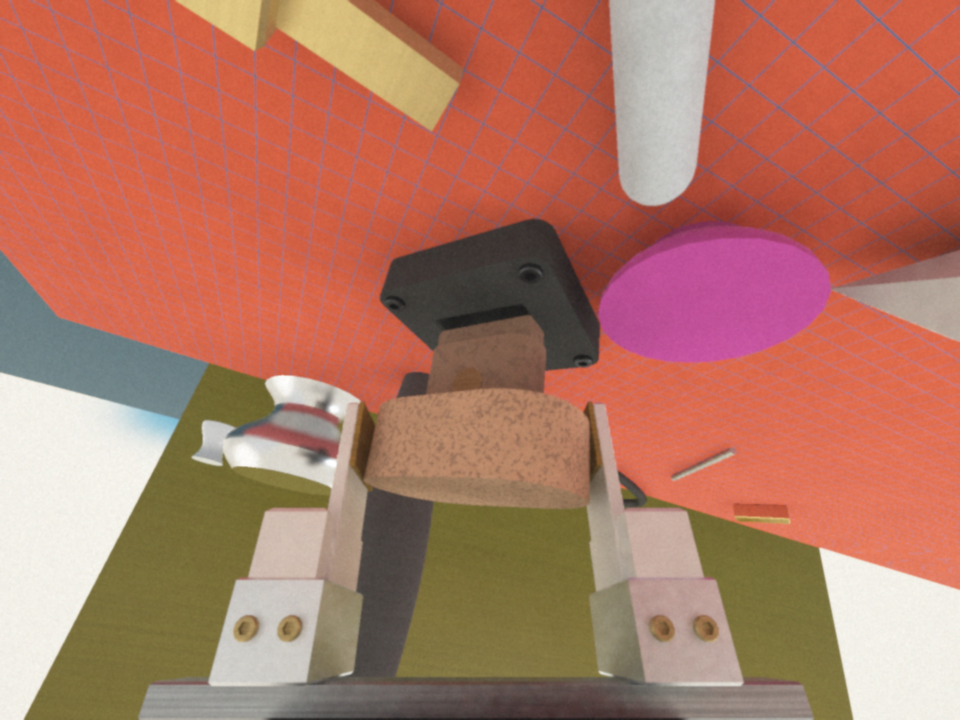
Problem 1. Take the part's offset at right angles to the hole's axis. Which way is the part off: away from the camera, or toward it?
toward
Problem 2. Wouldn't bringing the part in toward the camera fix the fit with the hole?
No
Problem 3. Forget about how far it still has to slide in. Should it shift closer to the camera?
No
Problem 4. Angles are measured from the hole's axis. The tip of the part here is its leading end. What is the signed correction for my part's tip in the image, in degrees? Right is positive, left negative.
3°
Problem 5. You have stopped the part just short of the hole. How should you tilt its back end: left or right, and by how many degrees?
Left, 3°
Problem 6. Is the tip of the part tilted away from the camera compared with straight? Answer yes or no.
no
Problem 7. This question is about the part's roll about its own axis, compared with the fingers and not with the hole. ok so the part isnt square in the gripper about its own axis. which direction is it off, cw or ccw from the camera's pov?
ccw
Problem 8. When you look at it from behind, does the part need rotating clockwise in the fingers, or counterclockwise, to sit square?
clockwise
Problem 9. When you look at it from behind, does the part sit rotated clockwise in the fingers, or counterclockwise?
counterclockwise
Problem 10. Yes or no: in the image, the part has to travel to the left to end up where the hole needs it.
Yes
